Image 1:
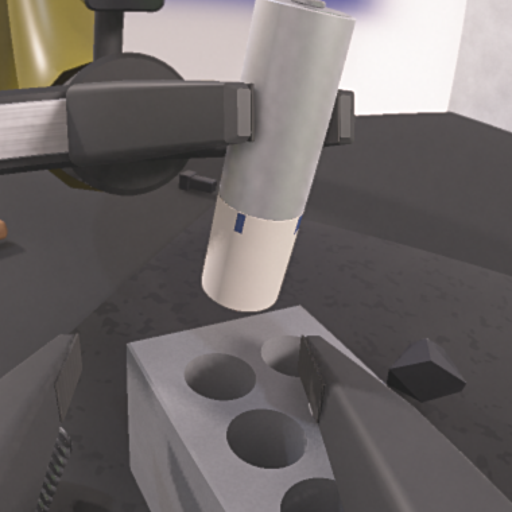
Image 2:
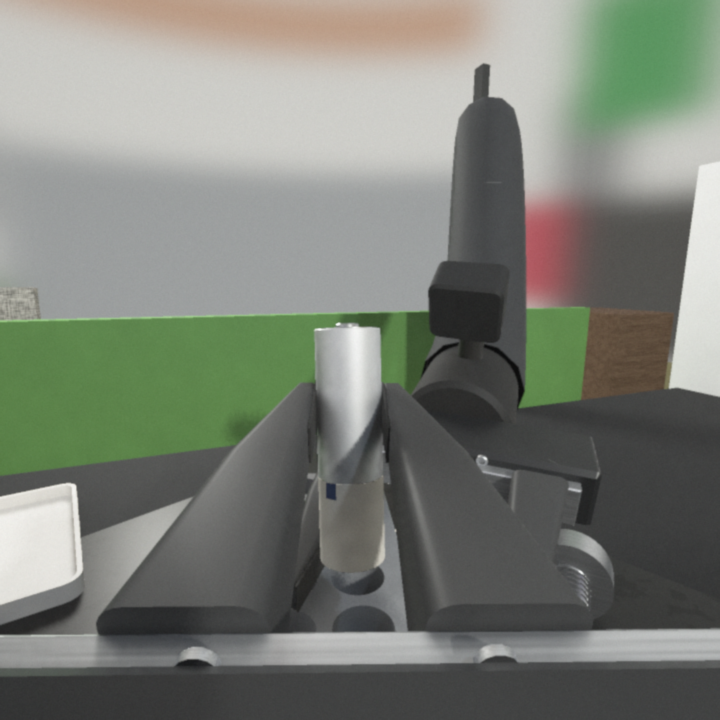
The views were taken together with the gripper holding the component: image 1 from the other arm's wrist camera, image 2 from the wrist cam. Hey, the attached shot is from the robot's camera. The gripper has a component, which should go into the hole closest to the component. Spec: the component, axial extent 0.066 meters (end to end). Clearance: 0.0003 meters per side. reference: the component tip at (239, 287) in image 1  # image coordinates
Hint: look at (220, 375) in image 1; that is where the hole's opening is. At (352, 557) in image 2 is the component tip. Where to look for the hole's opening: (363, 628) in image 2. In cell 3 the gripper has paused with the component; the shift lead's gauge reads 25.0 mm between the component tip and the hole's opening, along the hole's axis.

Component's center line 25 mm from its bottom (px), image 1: (262, 193)
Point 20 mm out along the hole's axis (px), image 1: (228, 311)
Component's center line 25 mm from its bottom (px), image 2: (350, 470)
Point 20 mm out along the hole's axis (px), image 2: (364, 568)
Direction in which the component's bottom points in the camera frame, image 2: [0.02, 1.00, 0.04]
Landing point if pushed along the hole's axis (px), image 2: (352, 633)
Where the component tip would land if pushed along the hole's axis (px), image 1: (228, 368)
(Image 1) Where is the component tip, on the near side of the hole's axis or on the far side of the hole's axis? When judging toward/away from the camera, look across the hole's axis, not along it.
Far side
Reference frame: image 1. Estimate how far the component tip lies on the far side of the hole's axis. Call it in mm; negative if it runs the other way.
3.3
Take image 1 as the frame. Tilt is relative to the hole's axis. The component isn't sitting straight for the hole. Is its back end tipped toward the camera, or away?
Toward
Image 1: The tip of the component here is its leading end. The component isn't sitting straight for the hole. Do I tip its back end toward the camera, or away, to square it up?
Away
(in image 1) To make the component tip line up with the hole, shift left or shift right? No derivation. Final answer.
Left
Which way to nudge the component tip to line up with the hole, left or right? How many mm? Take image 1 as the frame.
2.0 mm left
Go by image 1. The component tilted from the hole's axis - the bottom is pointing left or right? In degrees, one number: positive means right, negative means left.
-5
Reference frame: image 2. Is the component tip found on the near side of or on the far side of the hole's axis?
Near side
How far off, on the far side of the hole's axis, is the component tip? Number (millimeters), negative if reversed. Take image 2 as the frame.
-2.0
